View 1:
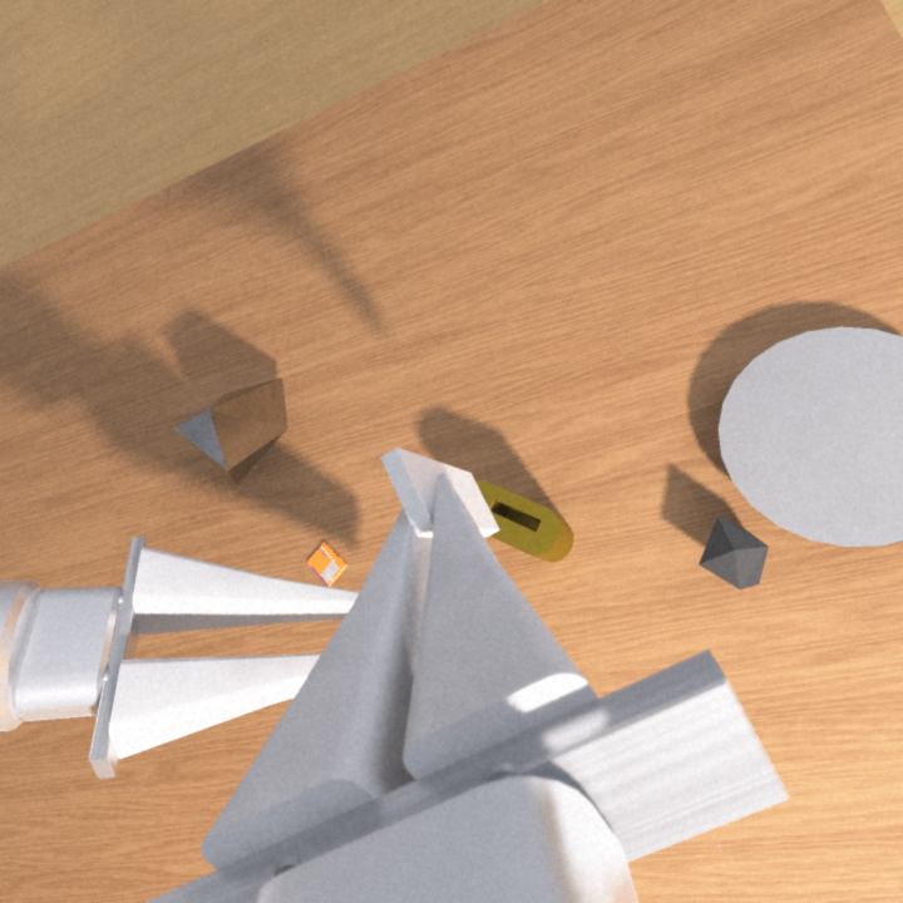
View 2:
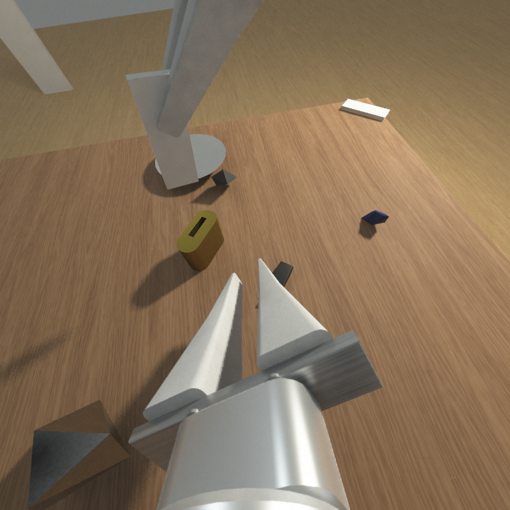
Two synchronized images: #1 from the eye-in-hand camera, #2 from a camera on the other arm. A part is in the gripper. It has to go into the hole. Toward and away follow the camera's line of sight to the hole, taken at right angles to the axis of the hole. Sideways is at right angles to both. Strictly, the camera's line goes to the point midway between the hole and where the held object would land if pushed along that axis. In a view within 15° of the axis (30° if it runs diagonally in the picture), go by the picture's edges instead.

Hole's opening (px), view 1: x=514, y=515
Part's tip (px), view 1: x=478, y=504
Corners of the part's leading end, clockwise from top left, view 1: x=458, y=480, x=471, y=473, x=499, y=529, x=486, y=536
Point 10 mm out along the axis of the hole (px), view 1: x=509, y=512
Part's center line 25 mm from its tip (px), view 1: x=459, y=501
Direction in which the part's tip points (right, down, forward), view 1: [0.32, 0.14, 0.94]
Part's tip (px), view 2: x=182, y=183
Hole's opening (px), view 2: x=197, y=226
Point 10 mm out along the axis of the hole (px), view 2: x=194, y=220
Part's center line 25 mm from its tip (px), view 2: x=174, y=156
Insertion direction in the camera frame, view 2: [0.06, 0.49, 0.87]
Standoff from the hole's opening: 59.3 mm
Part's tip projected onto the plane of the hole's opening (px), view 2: x=201, y=226
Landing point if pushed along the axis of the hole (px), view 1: x=515, y=524
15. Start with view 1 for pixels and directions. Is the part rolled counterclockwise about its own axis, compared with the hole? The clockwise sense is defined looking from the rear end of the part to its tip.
No
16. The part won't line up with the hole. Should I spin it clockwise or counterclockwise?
Spin it 38.5° counterclockwise.
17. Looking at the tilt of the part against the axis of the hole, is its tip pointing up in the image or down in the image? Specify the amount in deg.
4.9° up
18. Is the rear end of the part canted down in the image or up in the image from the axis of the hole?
Down
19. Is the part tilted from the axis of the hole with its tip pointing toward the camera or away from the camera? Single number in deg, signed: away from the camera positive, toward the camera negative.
+4.6
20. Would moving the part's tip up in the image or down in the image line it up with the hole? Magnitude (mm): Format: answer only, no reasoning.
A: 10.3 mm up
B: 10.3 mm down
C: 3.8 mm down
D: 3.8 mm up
D
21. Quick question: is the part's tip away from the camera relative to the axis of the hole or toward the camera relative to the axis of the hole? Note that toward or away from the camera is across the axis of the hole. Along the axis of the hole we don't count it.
Toward
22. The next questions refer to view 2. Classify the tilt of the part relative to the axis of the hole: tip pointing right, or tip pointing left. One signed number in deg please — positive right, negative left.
-6.6
